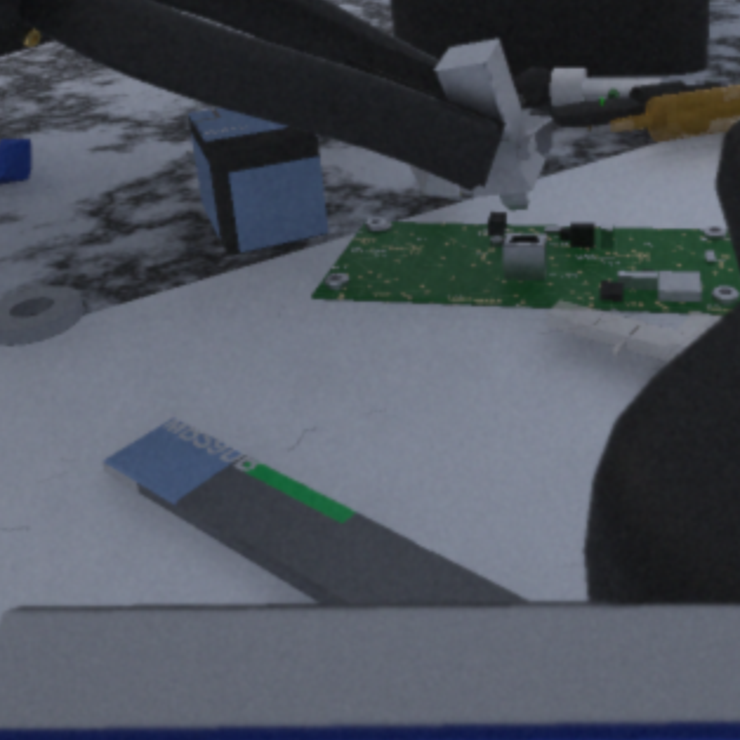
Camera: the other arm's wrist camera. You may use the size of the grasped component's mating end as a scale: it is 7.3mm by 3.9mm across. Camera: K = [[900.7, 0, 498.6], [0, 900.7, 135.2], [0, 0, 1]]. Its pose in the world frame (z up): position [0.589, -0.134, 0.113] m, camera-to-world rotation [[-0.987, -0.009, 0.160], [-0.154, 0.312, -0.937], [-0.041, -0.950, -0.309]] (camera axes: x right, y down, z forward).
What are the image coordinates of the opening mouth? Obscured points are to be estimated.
(524, 239)
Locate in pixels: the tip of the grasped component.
(519, 207)
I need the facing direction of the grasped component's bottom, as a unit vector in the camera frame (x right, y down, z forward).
[0.29, 0.85, 0.44]
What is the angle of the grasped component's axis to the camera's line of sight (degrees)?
59.2°
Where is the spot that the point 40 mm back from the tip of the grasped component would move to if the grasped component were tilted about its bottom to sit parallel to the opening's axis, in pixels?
(514, 55)
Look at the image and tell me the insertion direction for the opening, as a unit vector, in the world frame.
[0.00, 0.00, -1.00]
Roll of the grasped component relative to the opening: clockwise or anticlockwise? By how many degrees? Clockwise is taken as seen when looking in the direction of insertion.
Can't tell exactly from this view: somewhere between 41.0° clockwise and 2.0° clockwise. A closer look or another angle would help.
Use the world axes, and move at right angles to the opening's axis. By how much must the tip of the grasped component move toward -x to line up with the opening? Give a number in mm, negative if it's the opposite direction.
+0.3
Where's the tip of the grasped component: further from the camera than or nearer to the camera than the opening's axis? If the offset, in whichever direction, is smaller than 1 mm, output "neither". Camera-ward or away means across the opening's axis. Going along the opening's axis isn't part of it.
nearer
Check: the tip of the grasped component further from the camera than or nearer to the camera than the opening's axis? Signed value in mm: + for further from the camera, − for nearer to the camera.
-4.8
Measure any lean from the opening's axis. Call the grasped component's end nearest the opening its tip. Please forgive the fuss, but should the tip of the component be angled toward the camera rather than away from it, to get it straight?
Yes
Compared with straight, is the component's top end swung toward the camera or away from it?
The top end is swung toward the camera.
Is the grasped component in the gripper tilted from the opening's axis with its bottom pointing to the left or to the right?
right
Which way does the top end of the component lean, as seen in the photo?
Left
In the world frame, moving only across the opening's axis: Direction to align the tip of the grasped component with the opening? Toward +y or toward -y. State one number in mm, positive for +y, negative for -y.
-4.9
